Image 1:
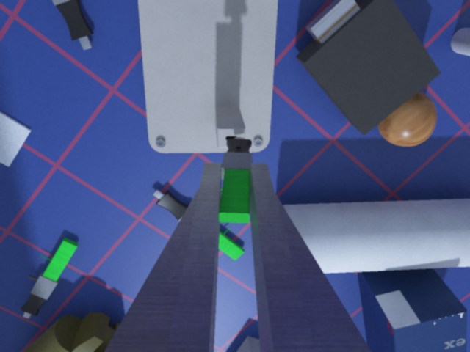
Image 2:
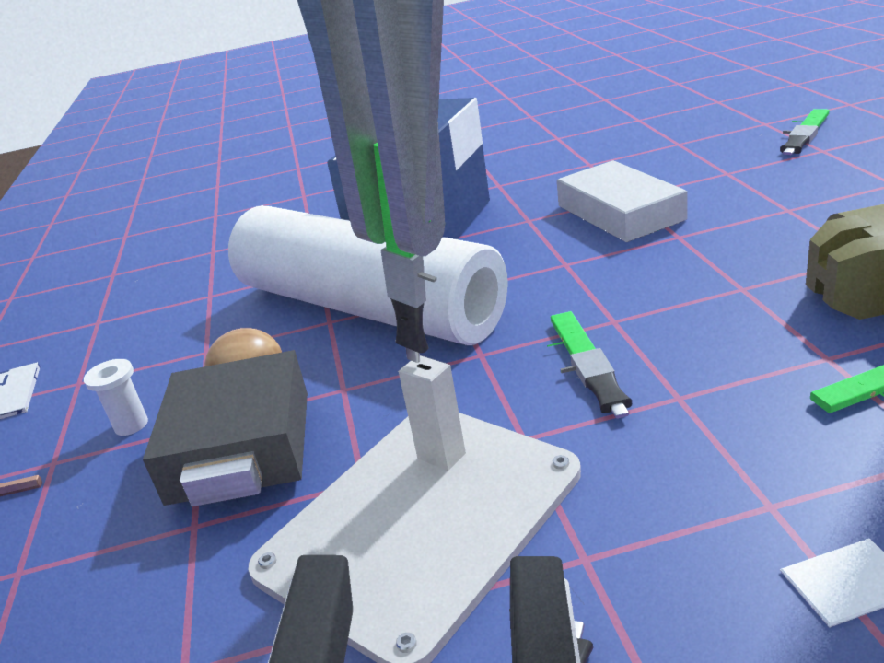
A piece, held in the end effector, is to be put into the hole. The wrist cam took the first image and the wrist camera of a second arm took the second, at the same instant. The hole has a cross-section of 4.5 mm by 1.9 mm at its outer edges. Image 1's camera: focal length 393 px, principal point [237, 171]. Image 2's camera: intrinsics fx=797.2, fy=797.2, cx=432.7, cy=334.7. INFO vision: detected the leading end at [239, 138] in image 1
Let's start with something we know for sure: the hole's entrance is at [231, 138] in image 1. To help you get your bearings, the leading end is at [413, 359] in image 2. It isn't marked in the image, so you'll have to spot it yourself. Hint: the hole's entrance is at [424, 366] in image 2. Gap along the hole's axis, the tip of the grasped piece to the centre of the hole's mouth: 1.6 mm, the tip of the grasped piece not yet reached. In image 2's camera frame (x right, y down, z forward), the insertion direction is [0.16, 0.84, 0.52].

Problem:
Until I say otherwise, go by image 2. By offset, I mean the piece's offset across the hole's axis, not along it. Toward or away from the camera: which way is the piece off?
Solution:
Away from the camera
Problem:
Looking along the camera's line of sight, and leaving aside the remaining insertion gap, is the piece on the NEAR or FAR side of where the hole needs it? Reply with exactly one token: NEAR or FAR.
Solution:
FAR
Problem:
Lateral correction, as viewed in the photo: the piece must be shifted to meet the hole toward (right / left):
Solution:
Right
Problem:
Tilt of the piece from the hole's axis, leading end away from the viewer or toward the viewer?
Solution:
away
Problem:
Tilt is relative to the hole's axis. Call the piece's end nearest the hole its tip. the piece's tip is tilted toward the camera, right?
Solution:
no
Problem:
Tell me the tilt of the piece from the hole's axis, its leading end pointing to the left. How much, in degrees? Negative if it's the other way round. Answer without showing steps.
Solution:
+4.2
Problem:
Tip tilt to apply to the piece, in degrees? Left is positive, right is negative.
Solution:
-4.2°
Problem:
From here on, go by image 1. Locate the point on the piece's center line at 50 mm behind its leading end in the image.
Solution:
[235, 202]
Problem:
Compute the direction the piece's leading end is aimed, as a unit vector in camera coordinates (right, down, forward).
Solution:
[0.03, -0.41, 0.91]
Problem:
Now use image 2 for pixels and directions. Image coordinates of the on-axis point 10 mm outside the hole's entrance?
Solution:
[417, 334]
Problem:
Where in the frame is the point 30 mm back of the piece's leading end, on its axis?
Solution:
[402, 258]
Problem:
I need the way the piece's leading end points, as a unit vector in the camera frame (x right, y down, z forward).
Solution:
[0.07, 0.81, 0.58]
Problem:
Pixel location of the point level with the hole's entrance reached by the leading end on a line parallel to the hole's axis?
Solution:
[414, 364]
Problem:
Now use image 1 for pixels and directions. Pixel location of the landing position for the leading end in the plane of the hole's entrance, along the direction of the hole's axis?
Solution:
[239, 137]
